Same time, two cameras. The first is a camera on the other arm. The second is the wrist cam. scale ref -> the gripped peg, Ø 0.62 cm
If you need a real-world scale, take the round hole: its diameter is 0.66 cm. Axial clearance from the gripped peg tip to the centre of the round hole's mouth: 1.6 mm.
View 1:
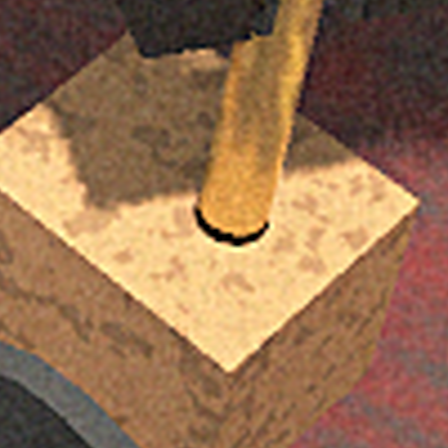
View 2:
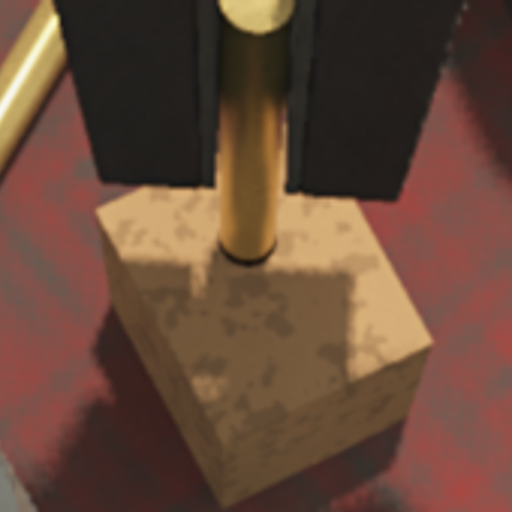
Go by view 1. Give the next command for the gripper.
It's lined up and straight, so push it straight in.
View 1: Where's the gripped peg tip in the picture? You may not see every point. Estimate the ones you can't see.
(234, 205)
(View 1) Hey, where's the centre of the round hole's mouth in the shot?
(231, 215)
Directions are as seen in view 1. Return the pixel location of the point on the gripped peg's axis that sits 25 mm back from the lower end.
(278, 20)
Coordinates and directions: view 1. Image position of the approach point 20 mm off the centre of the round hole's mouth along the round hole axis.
(265, 70)
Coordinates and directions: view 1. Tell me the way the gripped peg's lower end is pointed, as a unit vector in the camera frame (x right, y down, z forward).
[-0.01, 0.71, 0.70]
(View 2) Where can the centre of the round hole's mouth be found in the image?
(247, 239)
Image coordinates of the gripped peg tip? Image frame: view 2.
(247, 232)
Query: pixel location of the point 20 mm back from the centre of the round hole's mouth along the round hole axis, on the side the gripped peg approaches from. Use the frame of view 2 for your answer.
(250, 156)
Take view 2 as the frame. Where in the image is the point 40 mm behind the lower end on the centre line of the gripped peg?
(255, 41)
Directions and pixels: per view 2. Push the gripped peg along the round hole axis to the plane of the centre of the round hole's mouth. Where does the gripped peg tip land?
(247, 238)
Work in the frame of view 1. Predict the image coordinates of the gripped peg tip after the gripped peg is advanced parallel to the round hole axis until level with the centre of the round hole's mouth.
(232, 216)
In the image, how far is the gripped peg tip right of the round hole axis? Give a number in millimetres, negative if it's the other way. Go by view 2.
0.0
